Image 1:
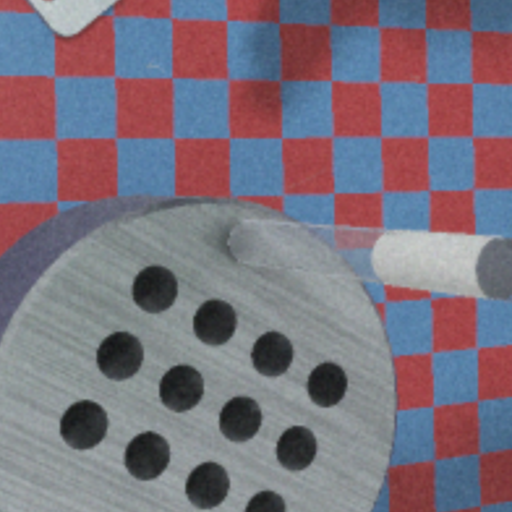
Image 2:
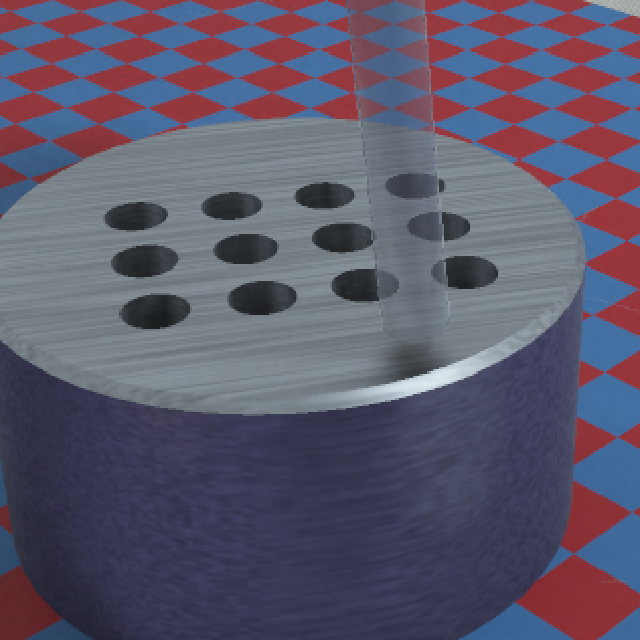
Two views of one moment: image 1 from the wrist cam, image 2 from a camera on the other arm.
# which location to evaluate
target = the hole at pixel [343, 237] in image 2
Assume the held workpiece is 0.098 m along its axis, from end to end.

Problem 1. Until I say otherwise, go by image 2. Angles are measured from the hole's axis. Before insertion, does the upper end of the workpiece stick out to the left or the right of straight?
left
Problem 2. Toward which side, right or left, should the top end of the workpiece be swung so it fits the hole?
right
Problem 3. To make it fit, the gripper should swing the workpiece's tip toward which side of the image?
Left
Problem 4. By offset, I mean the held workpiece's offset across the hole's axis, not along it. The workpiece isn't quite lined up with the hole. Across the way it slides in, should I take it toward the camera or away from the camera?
away
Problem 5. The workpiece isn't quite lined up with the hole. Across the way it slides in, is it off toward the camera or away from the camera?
toward
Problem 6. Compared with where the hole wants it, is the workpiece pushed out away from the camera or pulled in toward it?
Pulled in
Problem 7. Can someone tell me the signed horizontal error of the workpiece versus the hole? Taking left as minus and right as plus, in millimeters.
+9.7 mm
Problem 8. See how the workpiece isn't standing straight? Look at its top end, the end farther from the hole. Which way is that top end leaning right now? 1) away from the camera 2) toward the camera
2
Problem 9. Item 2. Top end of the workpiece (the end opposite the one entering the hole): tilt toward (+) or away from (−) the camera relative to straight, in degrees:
3.2°
